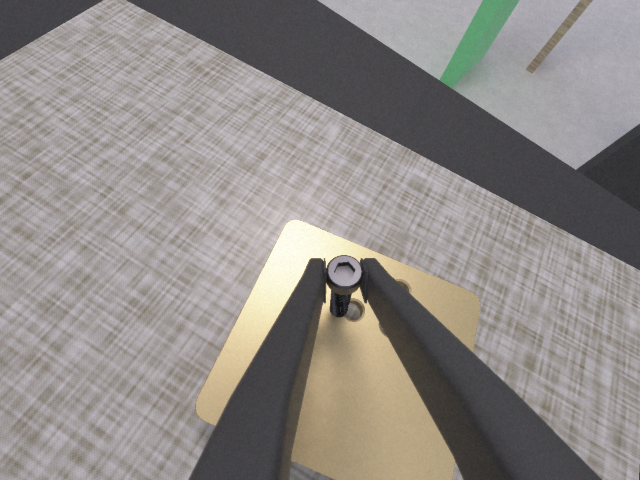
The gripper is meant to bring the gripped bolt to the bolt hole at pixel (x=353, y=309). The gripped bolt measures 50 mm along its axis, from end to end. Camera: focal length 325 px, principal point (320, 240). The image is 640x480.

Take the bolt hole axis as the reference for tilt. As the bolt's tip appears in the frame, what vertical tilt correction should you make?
Tip tilted up

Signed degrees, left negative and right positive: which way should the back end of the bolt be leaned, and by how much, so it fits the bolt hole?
+8°

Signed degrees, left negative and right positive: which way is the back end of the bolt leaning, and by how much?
-8°

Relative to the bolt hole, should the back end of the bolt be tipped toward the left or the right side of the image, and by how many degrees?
Toward the right side, 8 degrees

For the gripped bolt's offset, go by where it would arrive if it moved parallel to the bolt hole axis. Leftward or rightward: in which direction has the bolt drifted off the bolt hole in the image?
Leftward

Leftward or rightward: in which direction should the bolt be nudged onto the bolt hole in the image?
Rightward

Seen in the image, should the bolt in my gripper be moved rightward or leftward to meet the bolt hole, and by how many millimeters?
Rightward, 8.6 mm
